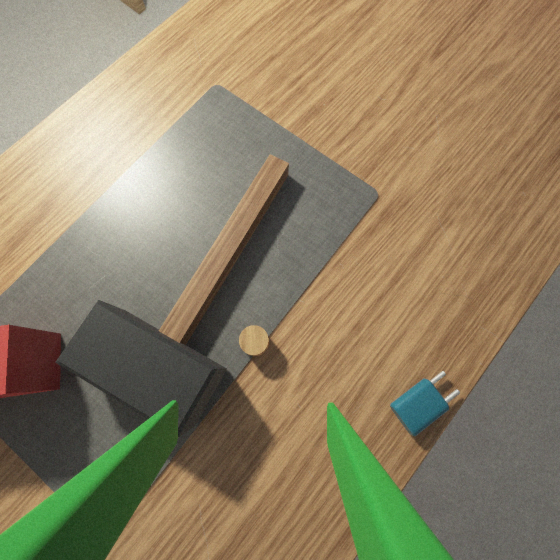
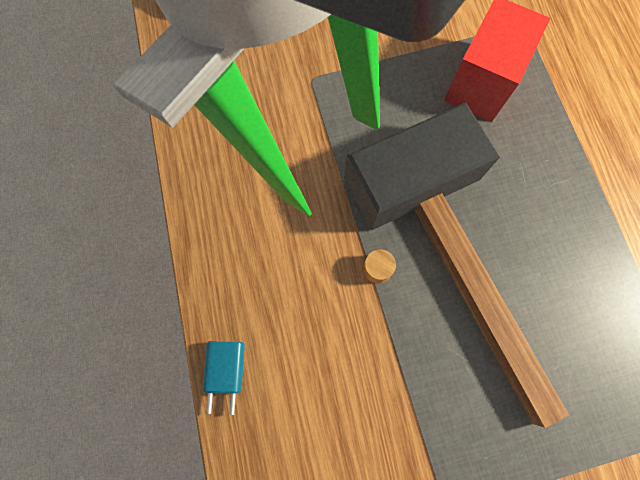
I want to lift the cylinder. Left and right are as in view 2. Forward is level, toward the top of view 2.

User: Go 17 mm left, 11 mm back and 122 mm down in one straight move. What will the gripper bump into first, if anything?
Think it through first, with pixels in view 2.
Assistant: Path of the gripper's tip: [333, 164] to [307, 244]
Height above the table: 195 mm to 73 mm
Nothing is in the way.
Answer: Nothing
